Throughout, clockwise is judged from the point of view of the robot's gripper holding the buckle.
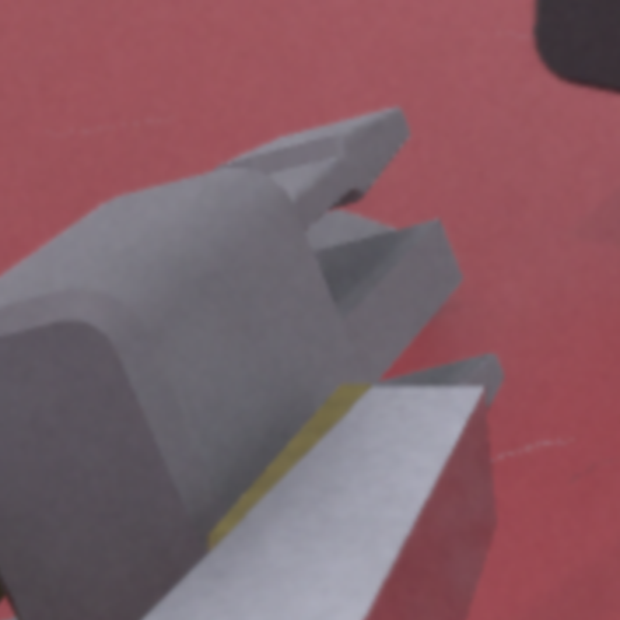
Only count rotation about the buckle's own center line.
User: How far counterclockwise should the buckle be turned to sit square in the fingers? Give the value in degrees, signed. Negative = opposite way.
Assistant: -15.1

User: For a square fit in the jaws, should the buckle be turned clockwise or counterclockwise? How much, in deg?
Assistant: 15.1° clockwise
